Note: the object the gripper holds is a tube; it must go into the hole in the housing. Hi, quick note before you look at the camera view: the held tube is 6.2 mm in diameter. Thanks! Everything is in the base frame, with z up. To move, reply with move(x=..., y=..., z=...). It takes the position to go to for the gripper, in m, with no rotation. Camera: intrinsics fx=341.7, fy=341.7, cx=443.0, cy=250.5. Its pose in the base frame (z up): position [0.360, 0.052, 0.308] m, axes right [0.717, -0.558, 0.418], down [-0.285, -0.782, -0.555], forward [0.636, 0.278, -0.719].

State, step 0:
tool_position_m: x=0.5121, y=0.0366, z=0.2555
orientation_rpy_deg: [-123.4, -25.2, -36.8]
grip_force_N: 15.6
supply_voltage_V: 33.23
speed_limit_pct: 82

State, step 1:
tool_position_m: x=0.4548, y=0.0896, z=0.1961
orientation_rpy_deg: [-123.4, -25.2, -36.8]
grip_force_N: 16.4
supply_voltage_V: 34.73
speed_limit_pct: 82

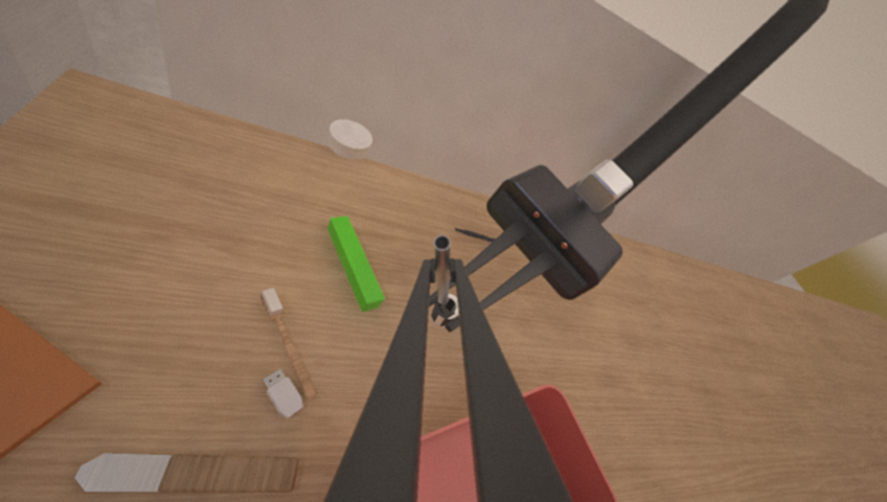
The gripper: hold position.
move(x=0.4548, y=0.0896, z=0.1961)
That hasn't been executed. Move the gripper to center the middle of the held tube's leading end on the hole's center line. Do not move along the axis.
move(x=0.4550, y=0.0847, z=0.1959)
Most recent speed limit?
82%
